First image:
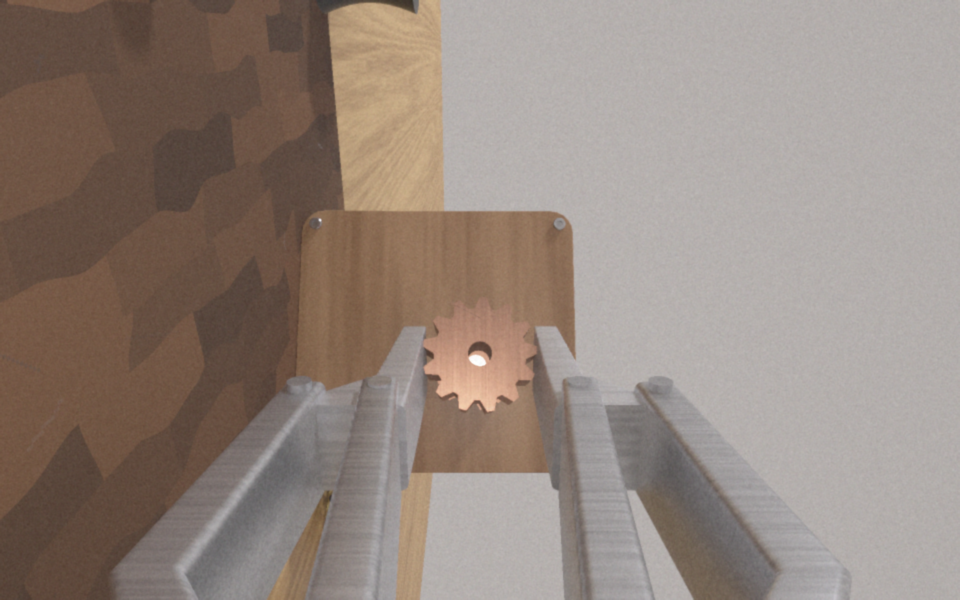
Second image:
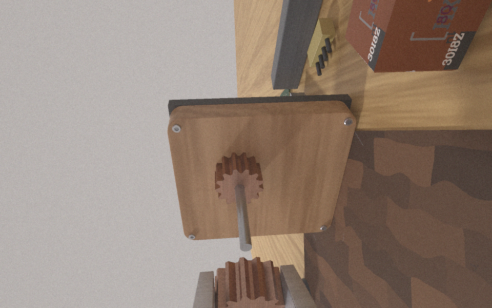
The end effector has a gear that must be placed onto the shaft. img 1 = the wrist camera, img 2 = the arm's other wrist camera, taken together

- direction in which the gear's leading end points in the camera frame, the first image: [-0.03, 0.22, 0.97]
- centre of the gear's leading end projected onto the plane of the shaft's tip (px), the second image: (244,248)
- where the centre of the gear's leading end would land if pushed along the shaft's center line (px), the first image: (478,363)
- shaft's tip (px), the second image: (246,247)
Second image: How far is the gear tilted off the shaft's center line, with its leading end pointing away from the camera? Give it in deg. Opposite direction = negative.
-4
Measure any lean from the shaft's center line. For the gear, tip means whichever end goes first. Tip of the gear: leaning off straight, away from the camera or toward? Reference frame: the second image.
Toward
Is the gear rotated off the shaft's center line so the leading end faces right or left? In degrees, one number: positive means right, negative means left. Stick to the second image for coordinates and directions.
+1
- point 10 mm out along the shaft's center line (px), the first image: (475,363)
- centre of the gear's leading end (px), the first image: (478,361)
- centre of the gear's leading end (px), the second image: (247,274)
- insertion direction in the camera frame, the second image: [-0.09, -0.59, 0.80]
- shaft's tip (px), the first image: (475,365)
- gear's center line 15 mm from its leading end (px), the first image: (479,353)
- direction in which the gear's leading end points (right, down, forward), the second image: [-0.07, -0.65, 0.76]
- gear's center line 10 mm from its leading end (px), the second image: (249,297)
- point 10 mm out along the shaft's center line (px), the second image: (248,266)
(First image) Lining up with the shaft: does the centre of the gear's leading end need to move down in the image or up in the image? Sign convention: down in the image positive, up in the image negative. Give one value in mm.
+0.3
